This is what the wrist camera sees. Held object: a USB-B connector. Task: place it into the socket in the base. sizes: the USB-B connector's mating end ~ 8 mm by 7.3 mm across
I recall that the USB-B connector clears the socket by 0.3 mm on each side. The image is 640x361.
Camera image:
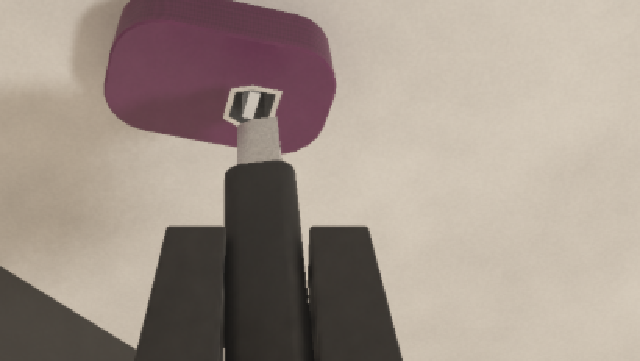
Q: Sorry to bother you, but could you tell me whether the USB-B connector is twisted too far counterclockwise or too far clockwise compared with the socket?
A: Counterclockwise

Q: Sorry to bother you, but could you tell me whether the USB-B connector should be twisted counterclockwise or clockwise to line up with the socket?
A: Clockwise

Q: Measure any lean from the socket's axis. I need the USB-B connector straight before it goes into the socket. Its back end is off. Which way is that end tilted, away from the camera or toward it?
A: Away from the camera.

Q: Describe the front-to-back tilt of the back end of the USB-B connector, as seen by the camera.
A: Leaning away from the camera

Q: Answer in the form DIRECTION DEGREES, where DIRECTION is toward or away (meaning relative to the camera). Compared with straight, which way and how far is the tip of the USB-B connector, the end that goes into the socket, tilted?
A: toward 5

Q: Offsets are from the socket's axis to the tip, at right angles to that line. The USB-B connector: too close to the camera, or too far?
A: Too close

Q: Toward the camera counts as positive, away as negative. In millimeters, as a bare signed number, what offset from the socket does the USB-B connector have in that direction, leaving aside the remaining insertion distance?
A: 3.6

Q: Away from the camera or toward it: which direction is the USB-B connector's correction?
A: Away from the camera.

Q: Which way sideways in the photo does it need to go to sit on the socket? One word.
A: left
